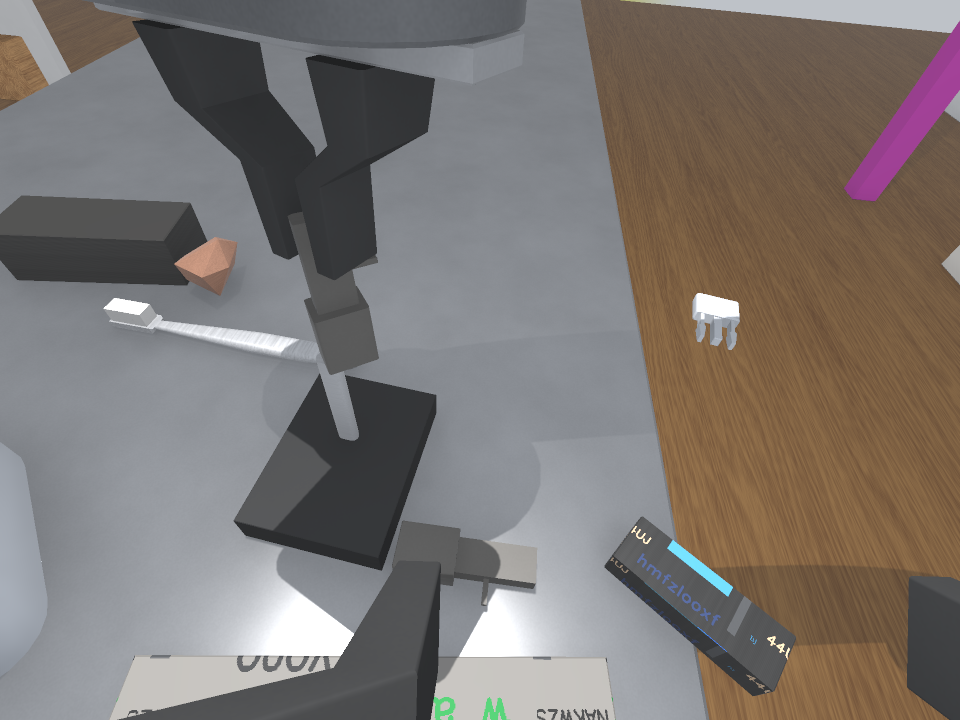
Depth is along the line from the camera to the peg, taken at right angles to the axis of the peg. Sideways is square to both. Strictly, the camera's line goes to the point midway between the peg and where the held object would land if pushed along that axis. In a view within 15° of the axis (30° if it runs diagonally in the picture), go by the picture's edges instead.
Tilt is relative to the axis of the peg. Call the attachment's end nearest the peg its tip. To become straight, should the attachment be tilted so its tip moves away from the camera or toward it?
It should be tilted so its tip moves away from the camera.
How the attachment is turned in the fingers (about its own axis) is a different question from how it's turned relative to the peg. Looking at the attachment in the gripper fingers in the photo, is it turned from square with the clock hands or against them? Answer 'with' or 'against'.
with
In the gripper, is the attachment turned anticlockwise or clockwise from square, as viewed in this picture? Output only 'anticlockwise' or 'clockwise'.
clockwise
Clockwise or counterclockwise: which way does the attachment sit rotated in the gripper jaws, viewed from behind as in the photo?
Clockwise
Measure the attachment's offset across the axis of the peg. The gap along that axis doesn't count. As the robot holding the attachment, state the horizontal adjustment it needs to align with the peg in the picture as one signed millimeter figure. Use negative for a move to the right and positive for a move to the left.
+7.5 mm
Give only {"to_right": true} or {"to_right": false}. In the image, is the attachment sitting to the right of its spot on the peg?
{"to_right": true}
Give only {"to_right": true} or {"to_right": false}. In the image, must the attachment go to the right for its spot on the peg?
{"to_right": false}
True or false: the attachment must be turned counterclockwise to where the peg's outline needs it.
False
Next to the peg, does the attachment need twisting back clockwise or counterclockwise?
clockwise
